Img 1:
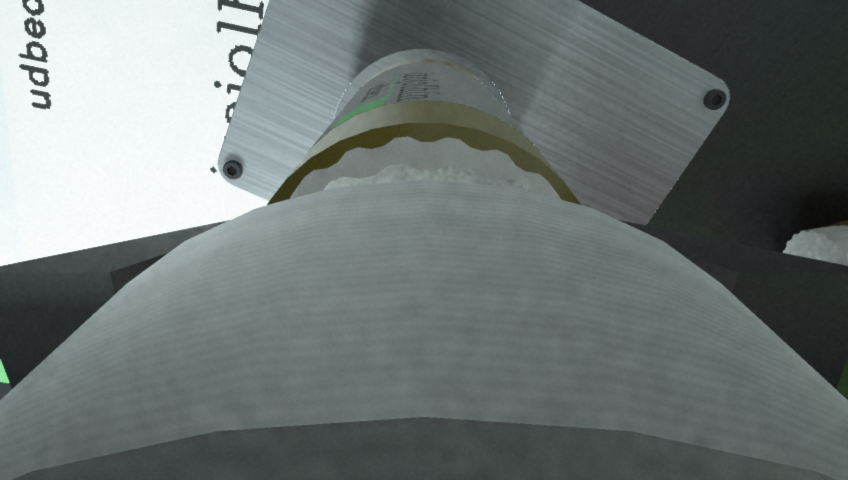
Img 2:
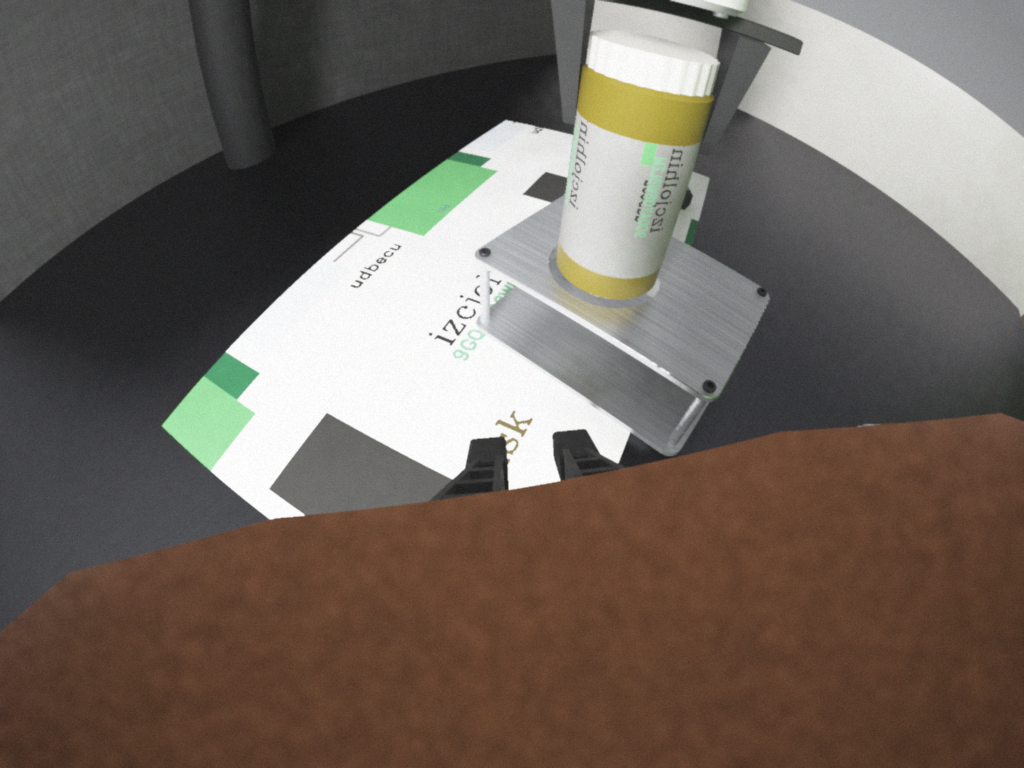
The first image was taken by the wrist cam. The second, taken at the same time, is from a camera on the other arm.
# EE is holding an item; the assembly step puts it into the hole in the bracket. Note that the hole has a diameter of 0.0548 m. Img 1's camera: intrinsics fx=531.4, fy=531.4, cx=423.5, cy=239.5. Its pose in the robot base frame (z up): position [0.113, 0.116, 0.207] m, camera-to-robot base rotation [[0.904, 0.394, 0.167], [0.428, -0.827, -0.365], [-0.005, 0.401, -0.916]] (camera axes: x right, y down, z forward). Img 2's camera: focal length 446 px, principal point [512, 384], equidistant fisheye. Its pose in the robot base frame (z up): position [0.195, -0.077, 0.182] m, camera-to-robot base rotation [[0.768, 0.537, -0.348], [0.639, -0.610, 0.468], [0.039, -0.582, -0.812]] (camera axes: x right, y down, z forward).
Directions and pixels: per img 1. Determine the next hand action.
It's lined up and straight, so slide it straight in.
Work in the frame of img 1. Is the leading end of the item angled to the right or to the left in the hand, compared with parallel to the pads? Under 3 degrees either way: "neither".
neither
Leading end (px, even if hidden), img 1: [423, 144]
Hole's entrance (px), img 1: [422, 145]
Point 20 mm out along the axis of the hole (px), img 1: [421, 164]
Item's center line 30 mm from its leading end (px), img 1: [423, 172]
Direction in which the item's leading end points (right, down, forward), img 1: [0.00, -0.40, 0.92]
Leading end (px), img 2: [606, 267]
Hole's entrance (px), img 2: [605, 268]
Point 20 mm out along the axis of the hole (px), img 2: [613, 234]
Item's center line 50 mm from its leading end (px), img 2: [628, 175]
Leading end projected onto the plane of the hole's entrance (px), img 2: [606, 267]
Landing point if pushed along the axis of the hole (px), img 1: [424, 144]
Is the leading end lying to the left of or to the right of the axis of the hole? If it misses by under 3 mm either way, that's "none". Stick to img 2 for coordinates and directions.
none
